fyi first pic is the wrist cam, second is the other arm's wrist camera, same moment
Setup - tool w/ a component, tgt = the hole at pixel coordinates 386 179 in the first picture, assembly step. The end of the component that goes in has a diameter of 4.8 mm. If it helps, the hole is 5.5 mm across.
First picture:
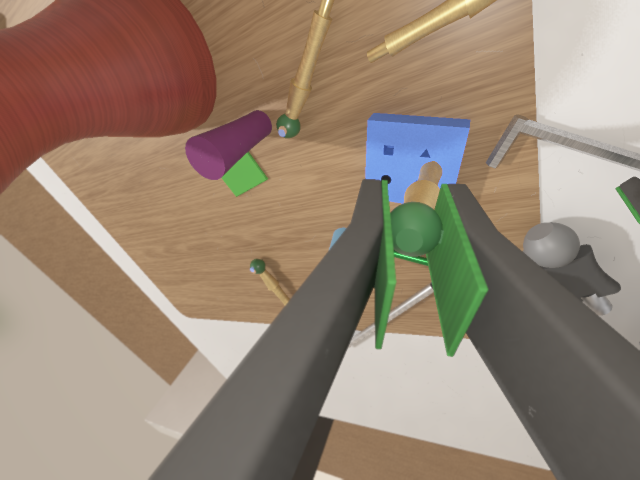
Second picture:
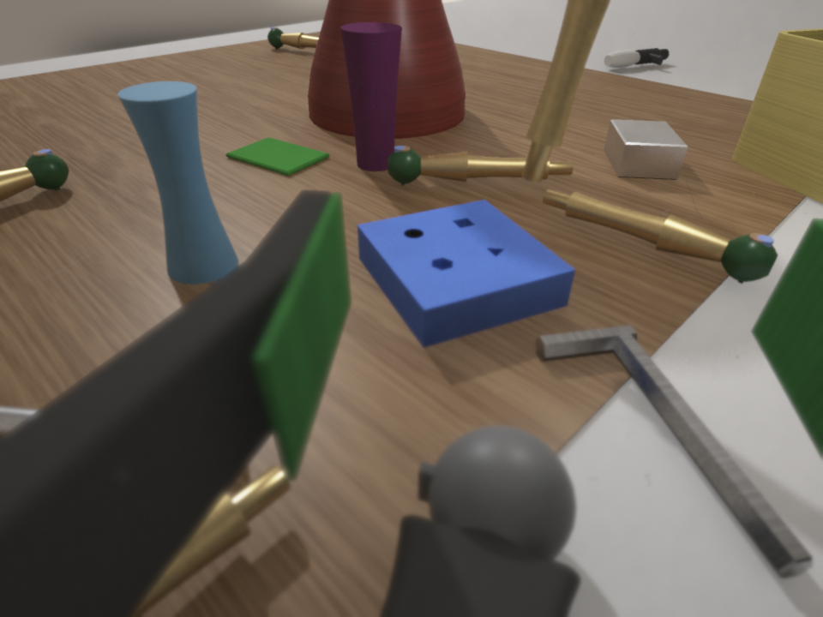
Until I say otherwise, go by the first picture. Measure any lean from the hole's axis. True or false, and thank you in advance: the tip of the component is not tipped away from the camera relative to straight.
False
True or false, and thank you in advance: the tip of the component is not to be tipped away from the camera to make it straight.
True
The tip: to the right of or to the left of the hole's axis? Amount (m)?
0.0172 m right
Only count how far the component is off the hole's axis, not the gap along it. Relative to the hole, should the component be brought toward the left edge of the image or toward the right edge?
It should be brought toward the left edge.
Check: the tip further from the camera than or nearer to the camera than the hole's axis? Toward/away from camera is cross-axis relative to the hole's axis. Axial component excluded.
Nearer
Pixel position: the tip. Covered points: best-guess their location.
(432, 166)
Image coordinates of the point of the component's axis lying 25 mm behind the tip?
(427, 184)
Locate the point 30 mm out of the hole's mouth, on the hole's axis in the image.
(370, 210)
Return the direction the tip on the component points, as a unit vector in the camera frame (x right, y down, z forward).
[0.37, -0.44, 0.82]
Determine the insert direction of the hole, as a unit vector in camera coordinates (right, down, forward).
[0.37, -0.60, 0.71]
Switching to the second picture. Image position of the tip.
(531, 178)
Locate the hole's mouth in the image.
(413, 233)
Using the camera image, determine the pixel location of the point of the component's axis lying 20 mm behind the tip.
(559, 90)
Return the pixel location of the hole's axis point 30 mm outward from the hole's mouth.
(415, 124)
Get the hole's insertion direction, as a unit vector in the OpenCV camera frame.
[-0.01, 0.80, 0.59]
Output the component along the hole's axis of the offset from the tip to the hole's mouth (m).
0.0212
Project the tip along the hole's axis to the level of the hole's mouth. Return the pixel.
(519, 256)
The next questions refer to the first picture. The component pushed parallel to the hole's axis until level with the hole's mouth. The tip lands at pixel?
(438, 146)
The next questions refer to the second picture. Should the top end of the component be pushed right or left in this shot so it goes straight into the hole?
Left.
